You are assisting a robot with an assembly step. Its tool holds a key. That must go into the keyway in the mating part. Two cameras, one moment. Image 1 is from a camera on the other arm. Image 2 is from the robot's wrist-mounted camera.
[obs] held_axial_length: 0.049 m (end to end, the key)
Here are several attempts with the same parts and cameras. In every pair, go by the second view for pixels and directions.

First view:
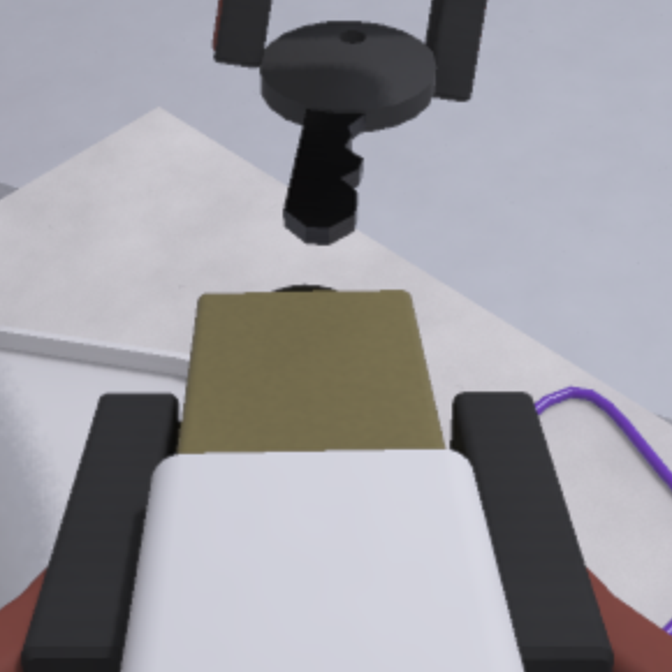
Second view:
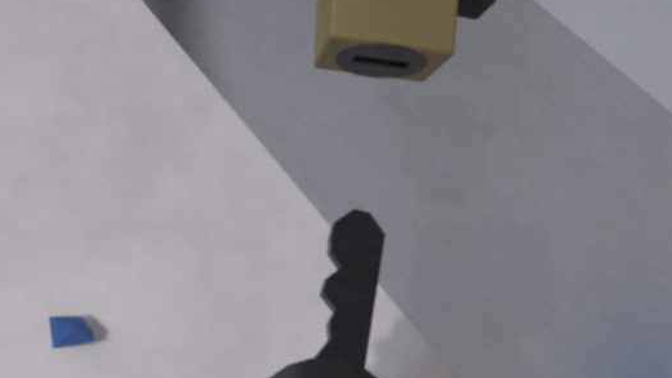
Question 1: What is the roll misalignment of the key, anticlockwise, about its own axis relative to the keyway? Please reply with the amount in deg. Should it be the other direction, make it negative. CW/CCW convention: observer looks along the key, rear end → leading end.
1

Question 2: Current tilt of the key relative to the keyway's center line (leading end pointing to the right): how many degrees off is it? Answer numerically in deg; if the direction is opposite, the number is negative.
5
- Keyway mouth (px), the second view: x=380, y=62
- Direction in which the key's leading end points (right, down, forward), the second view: [0.16, -0.97, 0.18]

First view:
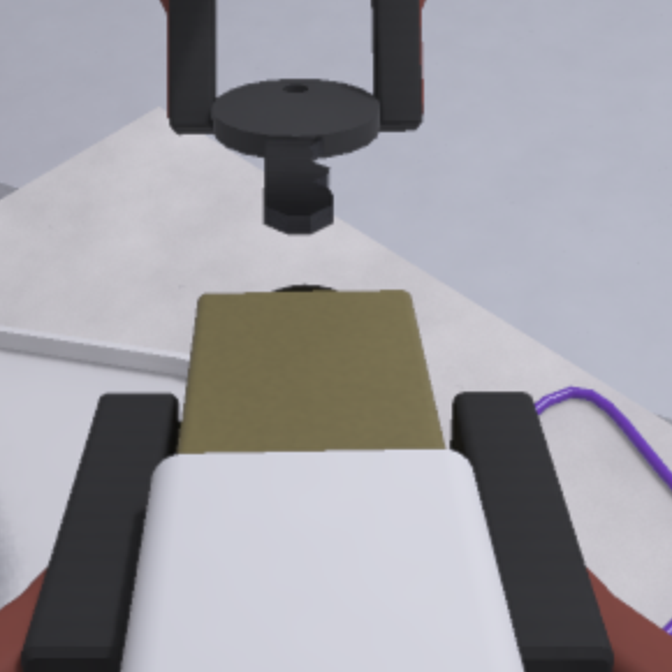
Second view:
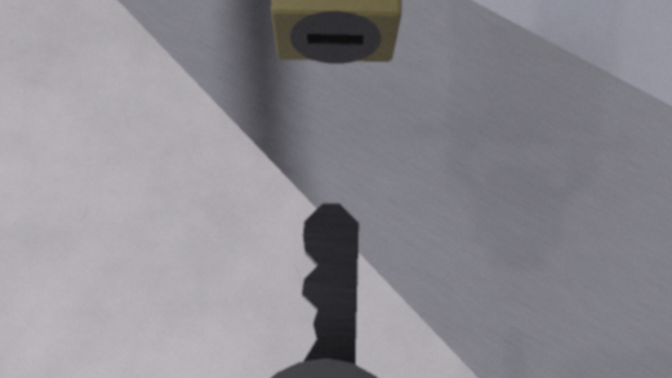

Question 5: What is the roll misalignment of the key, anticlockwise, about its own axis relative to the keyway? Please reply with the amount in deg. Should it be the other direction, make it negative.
0

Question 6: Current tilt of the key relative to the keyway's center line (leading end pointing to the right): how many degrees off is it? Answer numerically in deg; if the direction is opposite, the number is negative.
0
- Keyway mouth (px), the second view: x=335, y=39
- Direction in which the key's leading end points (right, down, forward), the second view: [0.03, -0.99, 0.11]
